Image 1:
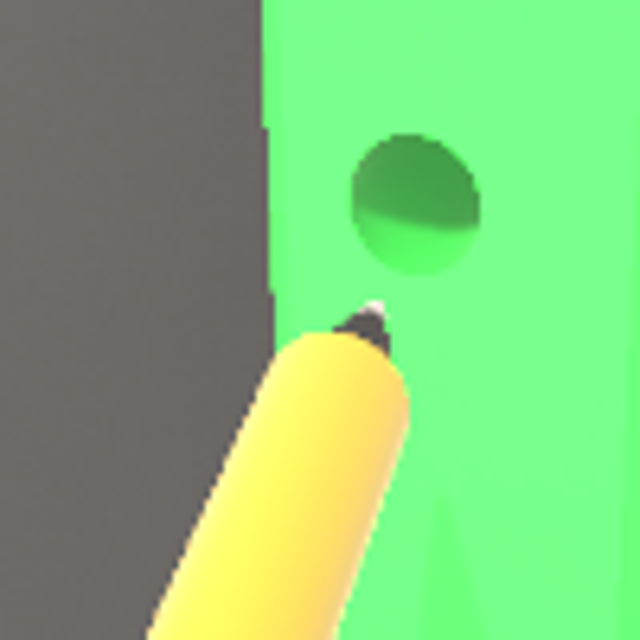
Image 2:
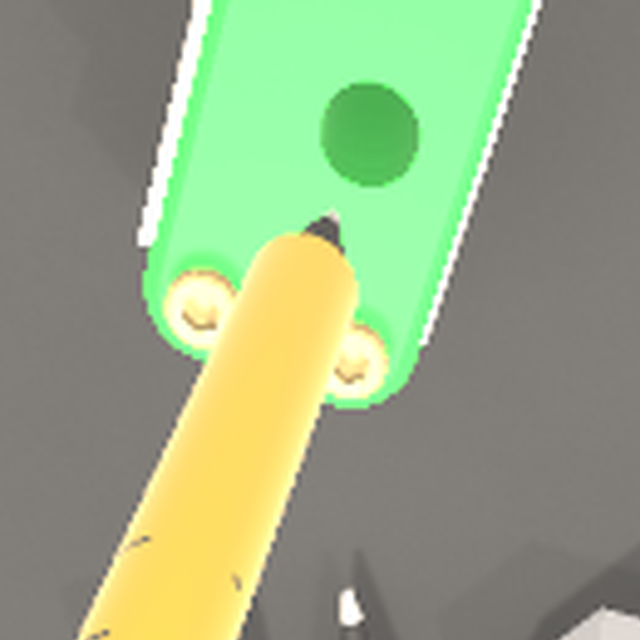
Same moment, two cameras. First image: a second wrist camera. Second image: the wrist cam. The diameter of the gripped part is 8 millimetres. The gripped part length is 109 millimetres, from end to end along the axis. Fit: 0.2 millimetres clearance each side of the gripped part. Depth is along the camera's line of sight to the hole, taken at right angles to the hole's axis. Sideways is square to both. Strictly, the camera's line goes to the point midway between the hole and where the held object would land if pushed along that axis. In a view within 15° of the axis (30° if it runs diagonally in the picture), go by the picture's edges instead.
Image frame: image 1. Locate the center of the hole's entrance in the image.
(414,205)
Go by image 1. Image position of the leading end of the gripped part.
(377,306)
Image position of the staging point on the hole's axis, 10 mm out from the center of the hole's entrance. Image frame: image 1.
(380,264)
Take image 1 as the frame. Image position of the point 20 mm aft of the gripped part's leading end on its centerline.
(321,445)
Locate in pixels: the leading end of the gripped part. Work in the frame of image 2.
(333,215)
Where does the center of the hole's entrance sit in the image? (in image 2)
(369,135)
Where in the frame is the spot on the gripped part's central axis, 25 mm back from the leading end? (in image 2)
(279,345)
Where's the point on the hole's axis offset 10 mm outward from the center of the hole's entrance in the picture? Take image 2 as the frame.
(361,179)
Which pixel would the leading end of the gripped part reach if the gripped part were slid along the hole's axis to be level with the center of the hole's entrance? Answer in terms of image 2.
(350,135)
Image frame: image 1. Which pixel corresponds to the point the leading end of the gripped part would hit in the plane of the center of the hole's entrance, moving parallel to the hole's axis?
(438,199)
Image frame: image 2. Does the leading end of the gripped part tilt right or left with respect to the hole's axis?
Right
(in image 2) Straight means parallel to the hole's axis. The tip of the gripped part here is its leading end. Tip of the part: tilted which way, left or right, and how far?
4° to the right
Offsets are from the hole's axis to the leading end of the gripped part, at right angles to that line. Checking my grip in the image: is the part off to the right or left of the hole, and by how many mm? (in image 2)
Left, 1.5 mm
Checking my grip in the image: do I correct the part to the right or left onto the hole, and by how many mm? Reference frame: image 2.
Right, 1.5 mm
